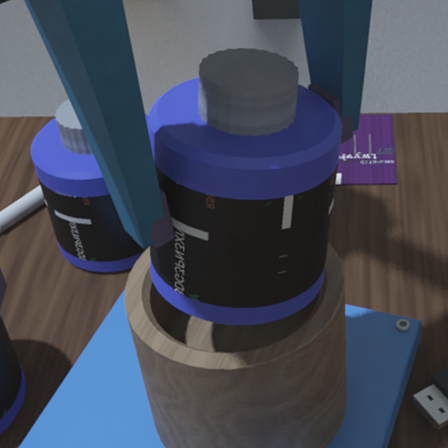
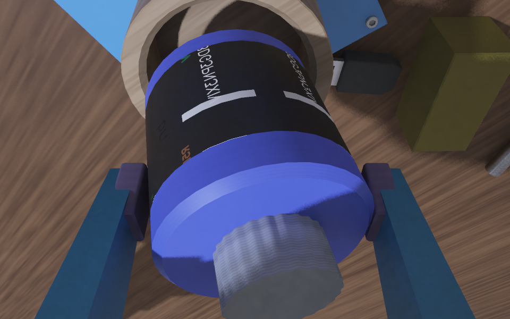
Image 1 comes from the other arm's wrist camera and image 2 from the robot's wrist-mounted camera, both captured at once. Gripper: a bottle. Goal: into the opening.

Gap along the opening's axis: 6 mm
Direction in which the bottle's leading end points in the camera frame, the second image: [-0.21, -0.71, 0.67]
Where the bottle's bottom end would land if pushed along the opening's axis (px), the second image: (228, 89)

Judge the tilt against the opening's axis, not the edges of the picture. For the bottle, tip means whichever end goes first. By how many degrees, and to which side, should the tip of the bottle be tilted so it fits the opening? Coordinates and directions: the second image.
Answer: 9.9° to the right
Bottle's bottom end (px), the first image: (237, 272)
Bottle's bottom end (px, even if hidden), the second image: (228, 101)
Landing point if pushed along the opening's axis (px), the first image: (239, 287)
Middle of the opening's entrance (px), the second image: (228, 81)
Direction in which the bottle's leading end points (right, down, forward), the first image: [-0.09, 0.82, 0.56]
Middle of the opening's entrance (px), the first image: (234, 282)

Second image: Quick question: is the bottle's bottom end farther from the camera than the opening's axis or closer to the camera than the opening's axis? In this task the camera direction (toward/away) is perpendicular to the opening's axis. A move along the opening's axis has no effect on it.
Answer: Farther

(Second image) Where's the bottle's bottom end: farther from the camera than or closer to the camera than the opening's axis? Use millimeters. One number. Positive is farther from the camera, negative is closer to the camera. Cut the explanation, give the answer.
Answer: 3
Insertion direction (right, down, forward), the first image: [0.05, 0.76, 0.65]
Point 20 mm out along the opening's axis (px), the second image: (228, 125)
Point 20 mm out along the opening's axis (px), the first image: (227, 230)

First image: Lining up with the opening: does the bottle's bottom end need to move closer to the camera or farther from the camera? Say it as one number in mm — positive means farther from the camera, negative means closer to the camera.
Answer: 3

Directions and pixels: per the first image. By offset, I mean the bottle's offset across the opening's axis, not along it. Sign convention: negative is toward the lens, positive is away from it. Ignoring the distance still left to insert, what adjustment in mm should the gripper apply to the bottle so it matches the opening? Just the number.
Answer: 3

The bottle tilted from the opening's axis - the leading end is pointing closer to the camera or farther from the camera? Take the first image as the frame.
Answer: Closer

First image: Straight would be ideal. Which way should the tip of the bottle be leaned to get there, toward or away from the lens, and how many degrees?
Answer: Away from the lens, 5.3°
